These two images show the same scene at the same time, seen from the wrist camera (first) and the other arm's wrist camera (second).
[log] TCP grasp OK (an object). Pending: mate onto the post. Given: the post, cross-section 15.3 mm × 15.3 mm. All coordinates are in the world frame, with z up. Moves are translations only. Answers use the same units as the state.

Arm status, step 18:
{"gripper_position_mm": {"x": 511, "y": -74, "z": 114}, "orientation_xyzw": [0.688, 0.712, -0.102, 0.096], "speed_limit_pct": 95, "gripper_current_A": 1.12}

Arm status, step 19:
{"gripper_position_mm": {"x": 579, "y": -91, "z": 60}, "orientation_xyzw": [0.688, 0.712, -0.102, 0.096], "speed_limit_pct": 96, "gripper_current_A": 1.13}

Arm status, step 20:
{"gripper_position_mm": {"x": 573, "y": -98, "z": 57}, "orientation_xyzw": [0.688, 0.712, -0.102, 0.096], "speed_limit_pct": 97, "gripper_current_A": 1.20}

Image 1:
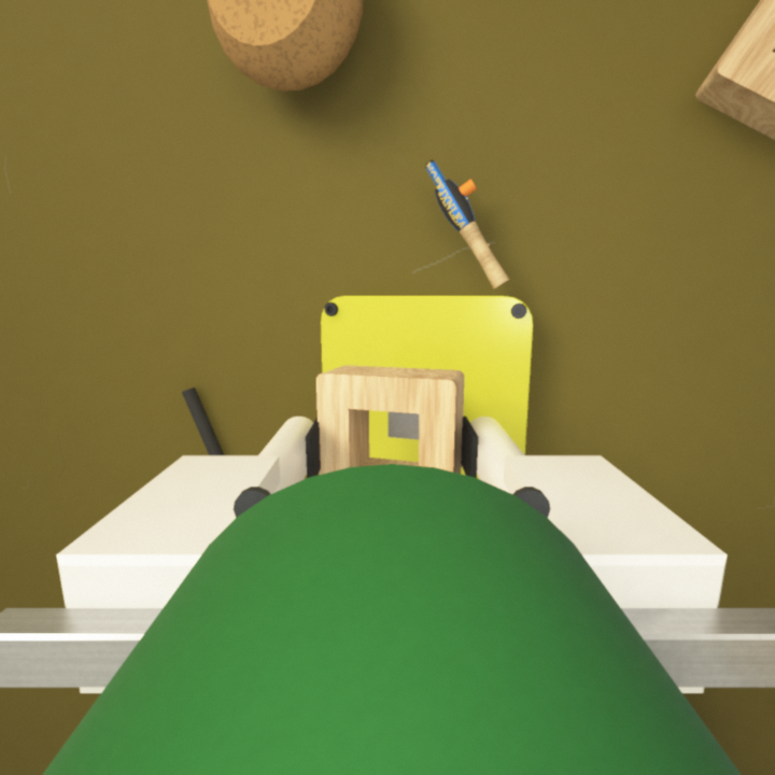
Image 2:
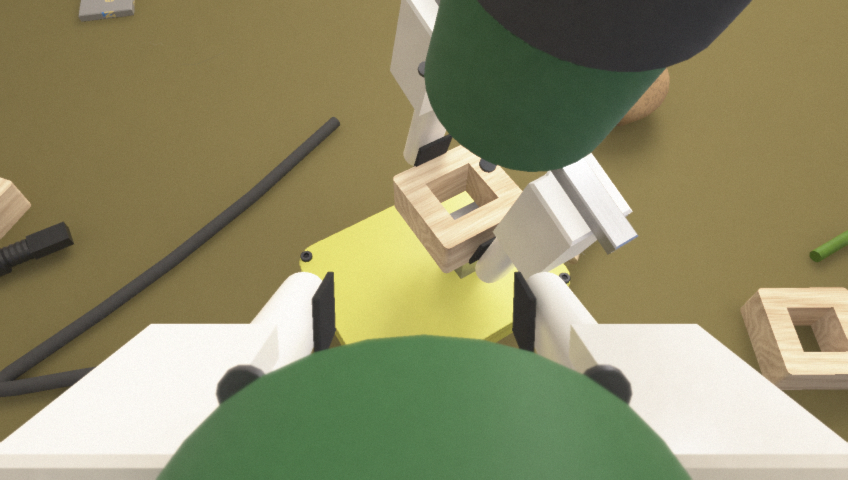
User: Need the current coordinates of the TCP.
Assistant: {"x": 573, "y": -98, "z": 57}

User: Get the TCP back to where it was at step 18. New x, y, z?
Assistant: {"x": 511, "y": -74, "z": 114}

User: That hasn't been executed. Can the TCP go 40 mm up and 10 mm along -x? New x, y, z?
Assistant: {"x": 563, "y": -98, "z": 97}
